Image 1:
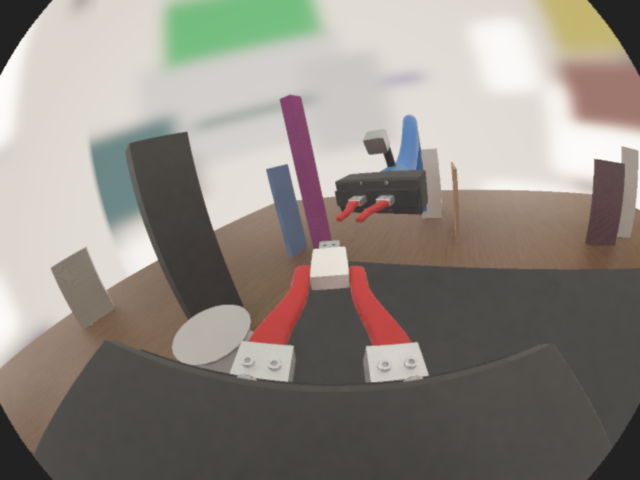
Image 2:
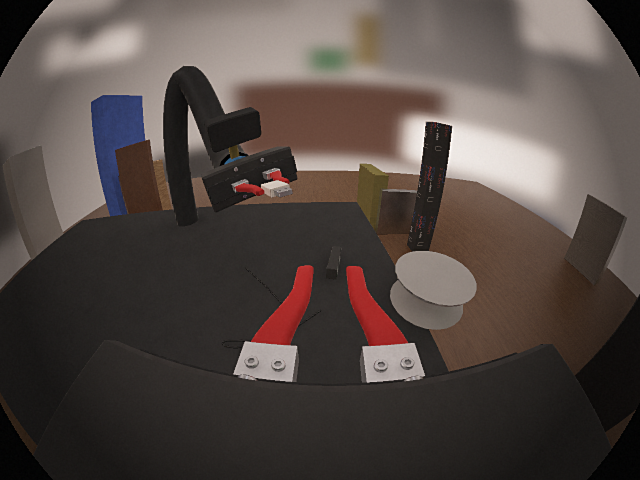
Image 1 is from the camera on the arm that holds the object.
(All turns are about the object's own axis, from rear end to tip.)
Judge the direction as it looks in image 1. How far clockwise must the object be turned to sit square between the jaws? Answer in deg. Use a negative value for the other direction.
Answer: 6
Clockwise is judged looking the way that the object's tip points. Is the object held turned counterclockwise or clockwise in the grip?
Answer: Counterclockwise
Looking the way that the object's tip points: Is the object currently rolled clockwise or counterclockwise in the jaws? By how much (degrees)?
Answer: Counterclockwise, 6°
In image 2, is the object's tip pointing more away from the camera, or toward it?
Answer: Toward
